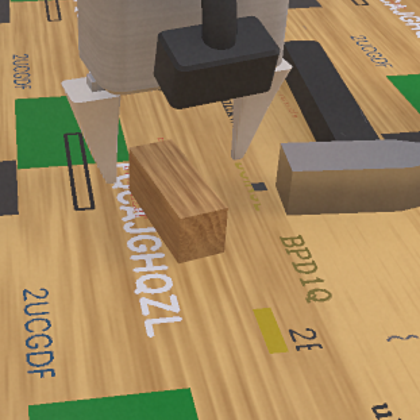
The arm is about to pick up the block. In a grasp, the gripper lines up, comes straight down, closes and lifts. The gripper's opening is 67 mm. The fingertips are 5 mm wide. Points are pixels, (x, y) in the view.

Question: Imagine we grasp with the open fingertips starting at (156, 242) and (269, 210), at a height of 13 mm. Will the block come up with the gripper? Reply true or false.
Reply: true
